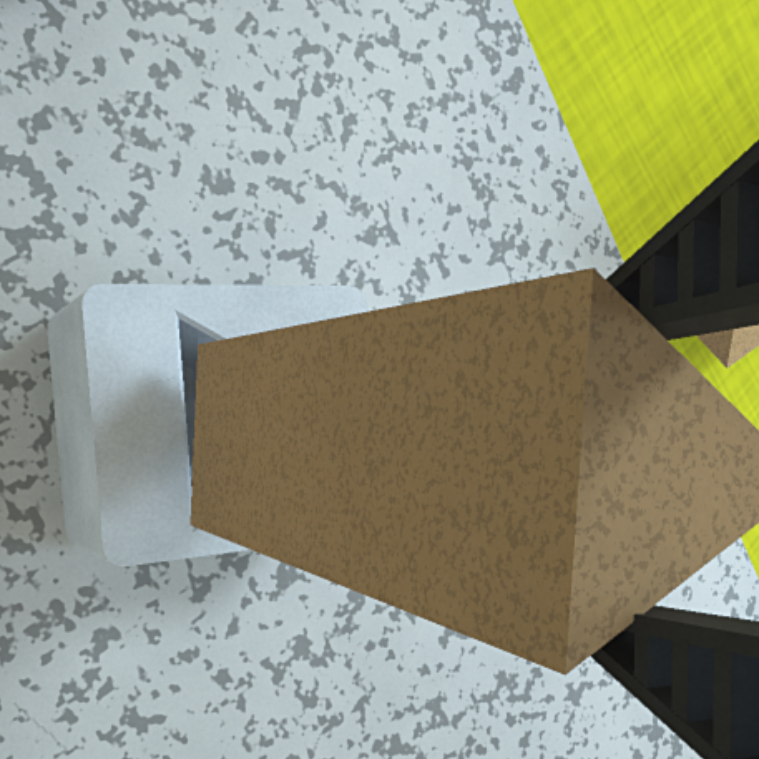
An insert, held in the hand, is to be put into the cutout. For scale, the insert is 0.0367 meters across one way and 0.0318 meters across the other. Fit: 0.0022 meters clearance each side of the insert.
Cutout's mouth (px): x=243, y=418
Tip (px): x=243, y=437
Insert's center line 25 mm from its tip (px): x=290, y=442
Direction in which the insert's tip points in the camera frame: [-0.46, -0.08, 0.89]
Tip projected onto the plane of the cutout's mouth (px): x=227, y=438
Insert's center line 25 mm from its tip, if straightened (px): x=291, y=436
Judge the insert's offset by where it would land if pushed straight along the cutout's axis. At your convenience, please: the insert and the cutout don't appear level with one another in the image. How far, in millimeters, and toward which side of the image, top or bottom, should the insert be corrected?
Toward the top, 4.1 mm
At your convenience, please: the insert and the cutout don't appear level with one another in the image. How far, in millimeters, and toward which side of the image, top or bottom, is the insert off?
Toward the bottom, 4.1 mm
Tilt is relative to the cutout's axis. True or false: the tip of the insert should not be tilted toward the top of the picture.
True
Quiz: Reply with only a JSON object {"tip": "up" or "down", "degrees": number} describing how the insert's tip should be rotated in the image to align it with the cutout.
{"tip": "down", "degrees": 2}
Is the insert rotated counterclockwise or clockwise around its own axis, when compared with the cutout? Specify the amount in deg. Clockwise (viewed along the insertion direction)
Clockwise, 6°
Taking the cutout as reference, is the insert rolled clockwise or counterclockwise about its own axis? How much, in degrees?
Clockwise, 6°
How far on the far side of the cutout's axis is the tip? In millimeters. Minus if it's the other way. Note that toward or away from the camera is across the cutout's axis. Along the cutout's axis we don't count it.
-4.1
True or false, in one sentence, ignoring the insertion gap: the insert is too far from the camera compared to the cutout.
False, it is not too far from the camera.
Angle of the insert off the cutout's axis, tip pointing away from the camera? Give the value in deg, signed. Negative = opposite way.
+1
